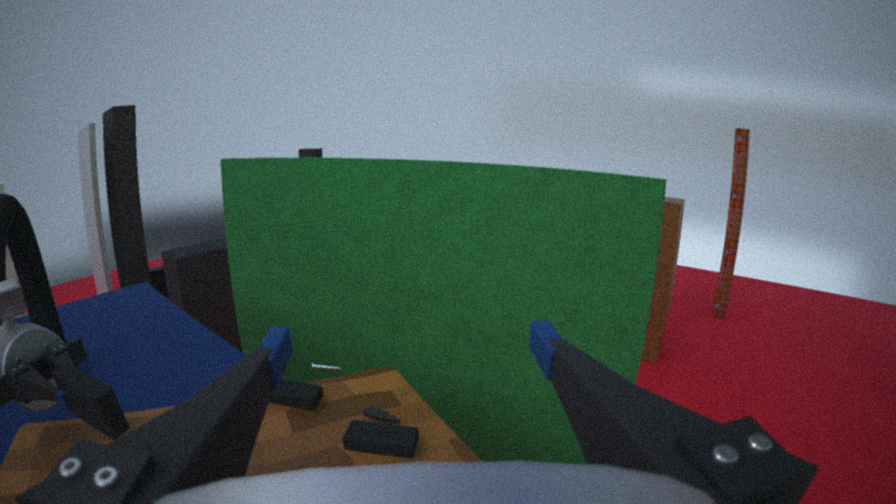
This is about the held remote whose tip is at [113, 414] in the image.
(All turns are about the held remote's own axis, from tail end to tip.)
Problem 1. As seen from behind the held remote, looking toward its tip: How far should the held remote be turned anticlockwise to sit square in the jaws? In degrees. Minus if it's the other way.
+4
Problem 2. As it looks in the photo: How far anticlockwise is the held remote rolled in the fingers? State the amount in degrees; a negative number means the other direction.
+4
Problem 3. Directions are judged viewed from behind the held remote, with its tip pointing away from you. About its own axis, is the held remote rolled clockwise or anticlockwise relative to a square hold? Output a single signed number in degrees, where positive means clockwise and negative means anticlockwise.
+4
